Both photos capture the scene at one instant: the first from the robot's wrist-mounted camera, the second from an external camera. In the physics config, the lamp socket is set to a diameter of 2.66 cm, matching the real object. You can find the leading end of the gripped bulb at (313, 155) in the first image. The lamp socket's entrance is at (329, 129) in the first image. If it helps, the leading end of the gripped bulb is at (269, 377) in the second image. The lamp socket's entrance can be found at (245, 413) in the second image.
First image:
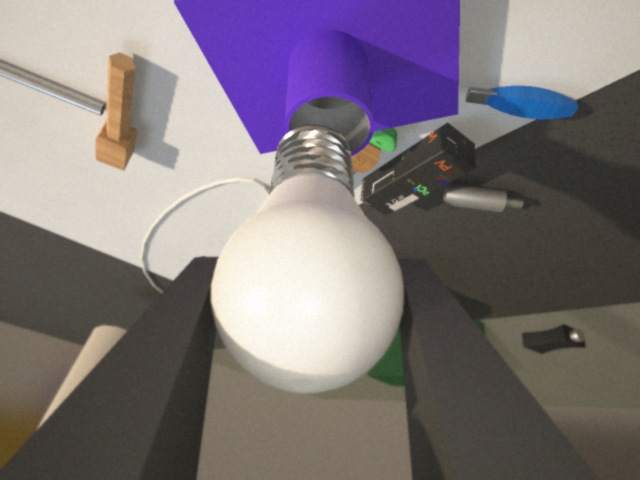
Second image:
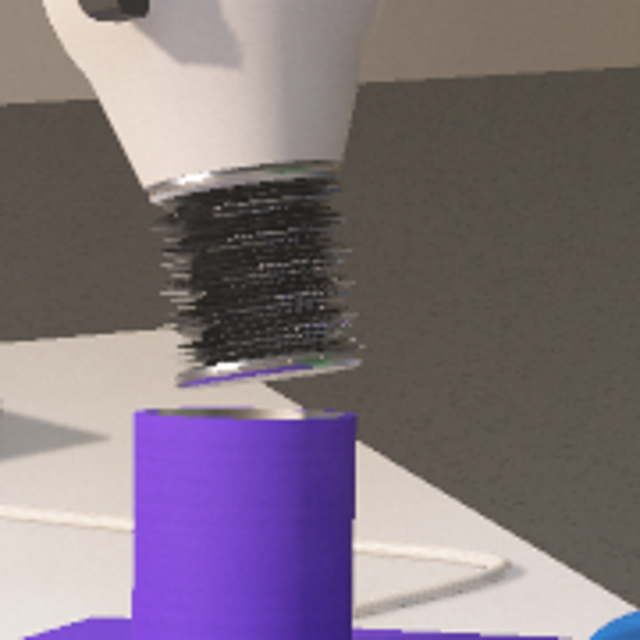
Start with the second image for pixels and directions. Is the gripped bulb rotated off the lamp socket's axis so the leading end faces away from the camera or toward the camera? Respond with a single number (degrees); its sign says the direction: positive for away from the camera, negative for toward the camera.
-4.5
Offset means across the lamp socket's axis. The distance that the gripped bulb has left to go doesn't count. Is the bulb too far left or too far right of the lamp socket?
right
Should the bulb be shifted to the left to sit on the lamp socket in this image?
Yes
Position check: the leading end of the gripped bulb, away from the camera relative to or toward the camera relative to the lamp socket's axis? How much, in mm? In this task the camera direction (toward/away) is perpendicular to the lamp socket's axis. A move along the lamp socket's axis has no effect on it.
8 mm toward
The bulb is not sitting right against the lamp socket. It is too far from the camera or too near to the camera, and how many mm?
Too near to the camera, by 8 mm.
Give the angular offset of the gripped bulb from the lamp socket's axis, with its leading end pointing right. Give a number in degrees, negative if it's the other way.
8.4
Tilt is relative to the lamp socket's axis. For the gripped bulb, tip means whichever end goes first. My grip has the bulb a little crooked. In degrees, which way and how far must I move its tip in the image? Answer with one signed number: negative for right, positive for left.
8.4°
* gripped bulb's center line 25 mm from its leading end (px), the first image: (311, 207)
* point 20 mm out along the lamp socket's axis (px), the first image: (329, 176)
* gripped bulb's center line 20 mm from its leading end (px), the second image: (249, 222)
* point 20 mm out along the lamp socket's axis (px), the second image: (247, 259)
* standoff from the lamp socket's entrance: 5 mm
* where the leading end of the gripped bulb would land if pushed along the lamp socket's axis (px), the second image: (268, 417)
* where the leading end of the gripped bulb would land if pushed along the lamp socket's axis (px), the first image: (313, 144)
